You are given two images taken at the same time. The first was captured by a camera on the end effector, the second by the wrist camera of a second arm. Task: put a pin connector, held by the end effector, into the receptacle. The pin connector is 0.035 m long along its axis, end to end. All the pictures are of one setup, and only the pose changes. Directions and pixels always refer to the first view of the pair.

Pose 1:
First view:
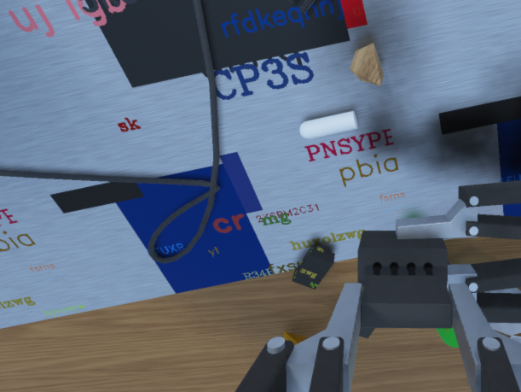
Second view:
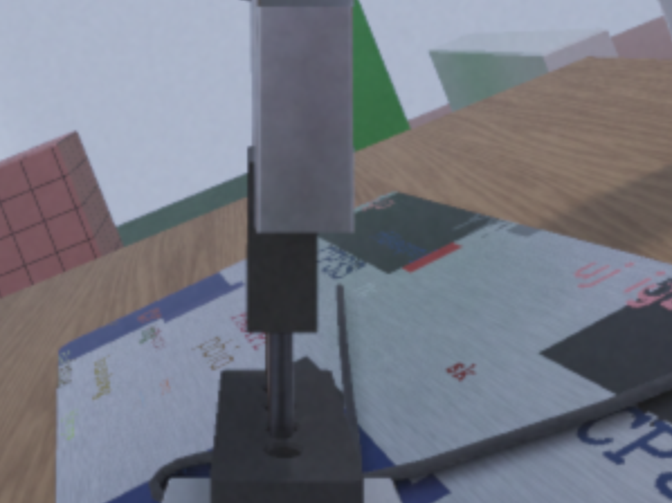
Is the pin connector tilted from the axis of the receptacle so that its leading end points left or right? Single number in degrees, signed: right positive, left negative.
0

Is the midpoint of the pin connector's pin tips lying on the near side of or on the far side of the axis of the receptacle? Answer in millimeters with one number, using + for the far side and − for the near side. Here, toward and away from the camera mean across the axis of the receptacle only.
0.4

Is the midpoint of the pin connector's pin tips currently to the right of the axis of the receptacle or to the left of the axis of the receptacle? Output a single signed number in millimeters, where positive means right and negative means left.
0.1

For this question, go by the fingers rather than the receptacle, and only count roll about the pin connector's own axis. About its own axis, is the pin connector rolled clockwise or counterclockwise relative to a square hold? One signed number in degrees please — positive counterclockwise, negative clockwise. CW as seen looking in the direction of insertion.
-1
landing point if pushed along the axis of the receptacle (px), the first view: [402, 268]

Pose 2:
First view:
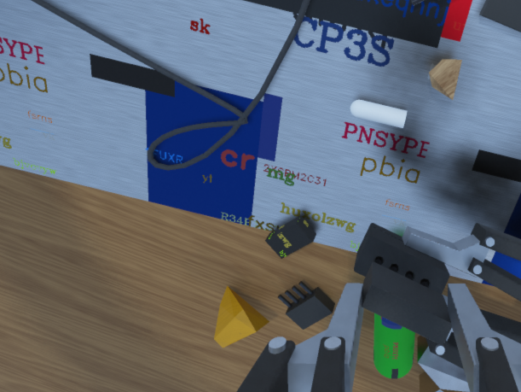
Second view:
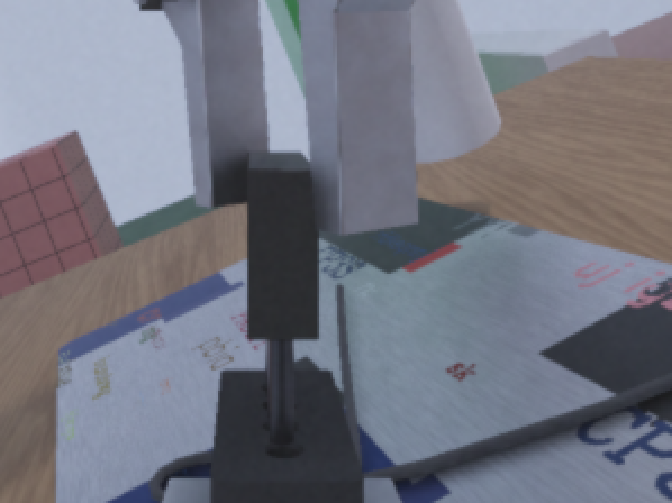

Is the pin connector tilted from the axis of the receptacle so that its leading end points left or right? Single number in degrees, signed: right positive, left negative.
0

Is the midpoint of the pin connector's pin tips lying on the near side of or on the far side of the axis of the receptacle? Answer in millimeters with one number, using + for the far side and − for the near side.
0.1

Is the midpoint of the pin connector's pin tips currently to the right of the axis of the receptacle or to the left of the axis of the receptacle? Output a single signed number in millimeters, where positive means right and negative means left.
-0.4

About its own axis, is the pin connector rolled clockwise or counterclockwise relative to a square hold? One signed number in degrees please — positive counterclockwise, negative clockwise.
-26
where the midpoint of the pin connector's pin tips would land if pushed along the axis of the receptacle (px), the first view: [401, 272]
